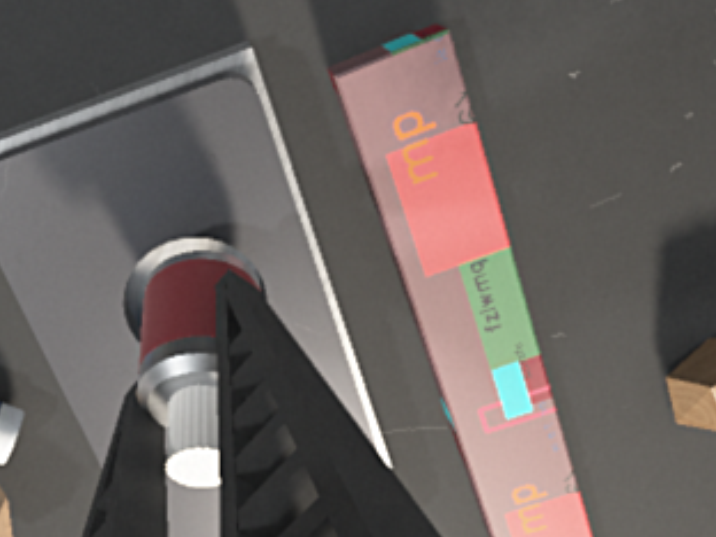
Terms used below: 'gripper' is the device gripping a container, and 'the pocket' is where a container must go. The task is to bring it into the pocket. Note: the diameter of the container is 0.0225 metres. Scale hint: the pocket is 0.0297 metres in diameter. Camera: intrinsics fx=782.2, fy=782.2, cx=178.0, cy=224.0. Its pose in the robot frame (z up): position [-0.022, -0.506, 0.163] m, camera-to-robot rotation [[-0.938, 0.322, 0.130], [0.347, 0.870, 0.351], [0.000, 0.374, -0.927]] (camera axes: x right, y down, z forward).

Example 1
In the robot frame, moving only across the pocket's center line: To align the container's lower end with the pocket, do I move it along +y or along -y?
+y
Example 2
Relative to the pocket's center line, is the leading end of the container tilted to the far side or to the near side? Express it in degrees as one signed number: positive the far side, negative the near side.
-20
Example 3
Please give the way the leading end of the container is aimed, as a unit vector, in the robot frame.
[-0.14, -0.31, -0.94]
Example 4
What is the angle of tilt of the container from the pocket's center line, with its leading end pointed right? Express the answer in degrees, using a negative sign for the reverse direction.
3
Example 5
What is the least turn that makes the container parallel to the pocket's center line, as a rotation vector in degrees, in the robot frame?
[18, -8, 0]
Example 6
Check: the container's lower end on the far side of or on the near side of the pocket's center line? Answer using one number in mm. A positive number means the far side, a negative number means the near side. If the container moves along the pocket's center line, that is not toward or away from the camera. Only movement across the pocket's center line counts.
-7
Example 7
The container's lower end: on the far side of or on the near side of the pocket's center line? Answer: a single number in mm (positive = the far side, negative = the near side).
-7
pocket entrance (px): (195, 304)
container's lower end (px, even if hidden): (202, 284)
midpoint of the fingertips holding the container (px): (188, 342)
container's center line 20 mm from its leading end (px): (202, 365)
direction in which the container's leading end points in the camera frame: [0.03, -0.67, 0.74]
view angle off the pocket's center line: 28°
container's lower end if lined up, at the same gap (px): (195, 315)
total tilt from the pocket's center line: 20°
